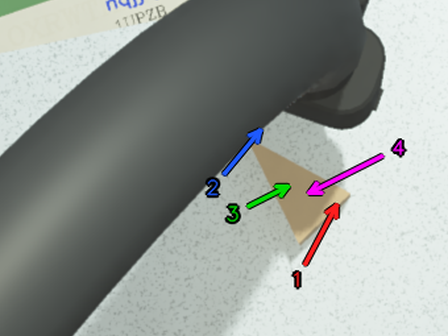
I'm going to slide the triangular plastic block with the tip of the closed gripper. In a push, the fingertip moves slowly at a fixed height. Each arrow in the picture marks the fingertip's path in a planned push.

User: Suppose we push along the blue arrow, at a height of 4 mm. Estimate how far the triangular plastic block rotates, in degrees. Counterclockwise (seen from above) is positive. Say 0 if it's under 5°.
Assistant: -22
